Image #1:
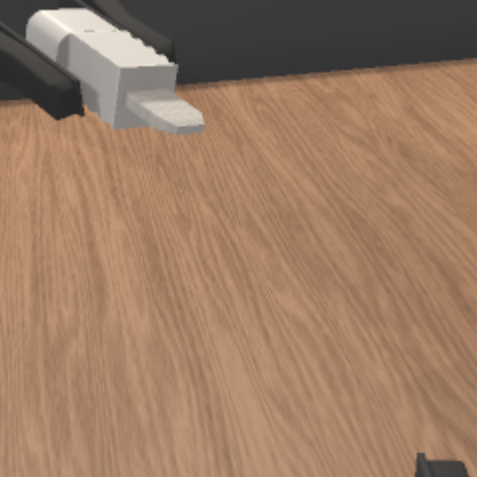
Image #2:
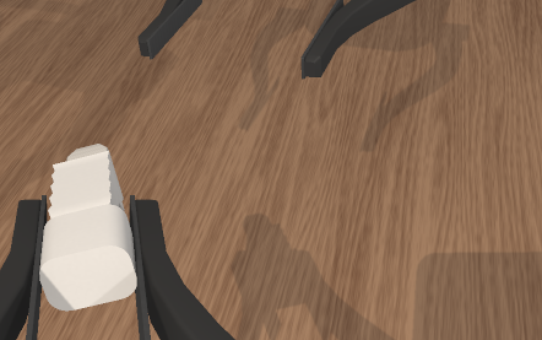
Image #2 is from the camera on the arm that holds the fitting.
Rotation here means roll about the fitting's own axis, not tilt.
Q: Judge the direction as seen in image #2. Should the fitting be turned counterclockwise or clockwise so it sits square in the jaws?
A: Clockwise
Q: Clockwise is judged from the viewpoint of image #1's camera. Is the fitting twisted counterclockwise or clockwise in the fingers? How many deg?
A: 15.8° clockwise
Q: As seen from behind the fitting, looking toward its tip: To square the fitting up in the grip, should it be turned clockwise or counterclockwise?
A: Clockwise
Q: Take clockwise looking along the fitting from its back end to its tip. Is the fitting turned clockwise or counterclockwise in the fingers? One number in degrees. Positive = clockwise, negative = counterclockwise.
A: -15.8
